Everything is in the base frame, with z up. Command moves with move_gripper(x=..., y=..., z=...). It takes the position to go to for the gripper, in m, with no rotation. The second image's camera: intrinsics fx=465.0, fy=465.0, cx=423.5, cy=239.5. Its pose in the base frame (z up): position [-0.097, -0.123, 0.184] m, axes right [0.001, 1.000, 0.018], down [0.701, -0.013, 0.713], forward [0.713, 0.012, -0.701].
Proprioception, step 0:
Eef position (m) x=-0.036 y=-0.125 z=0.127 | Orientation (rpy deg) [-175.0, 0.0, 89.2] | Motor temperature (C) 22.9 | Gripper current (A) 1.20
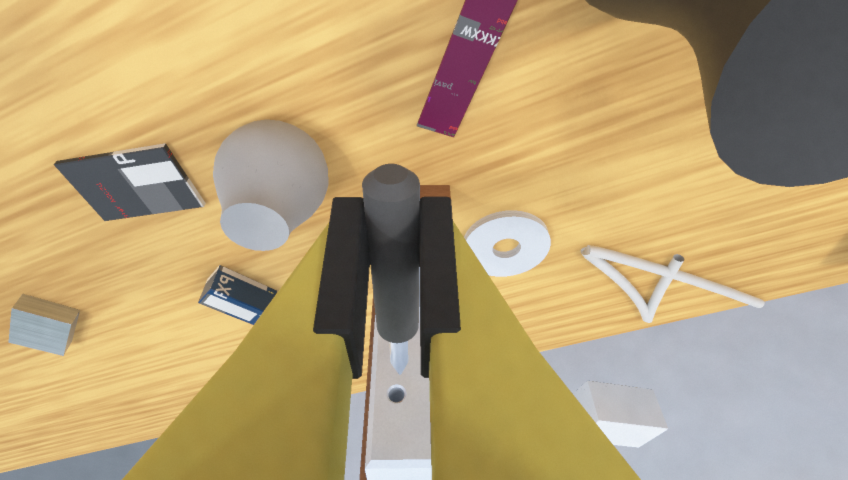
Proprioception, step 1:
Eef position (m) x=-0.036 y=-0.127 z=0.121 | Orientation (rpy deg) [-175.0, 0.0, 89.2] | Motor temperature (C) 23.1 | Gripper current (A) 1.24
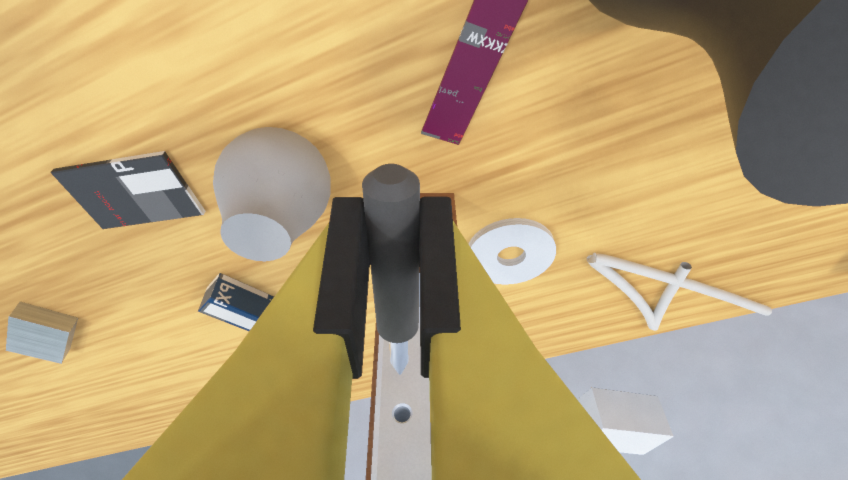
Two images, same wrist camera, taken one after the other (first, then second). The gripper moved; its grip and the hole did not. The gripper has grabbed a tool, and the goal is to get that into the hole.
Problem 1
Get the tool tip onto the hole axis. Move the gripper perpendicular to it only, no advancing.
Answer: move_gripper(x=-0.036, y=-0.127, z=0.121)

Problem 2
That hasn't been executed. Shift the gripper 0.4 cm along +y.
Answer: move_gripper(x=-0.036, y=-0.123, z=0.121)
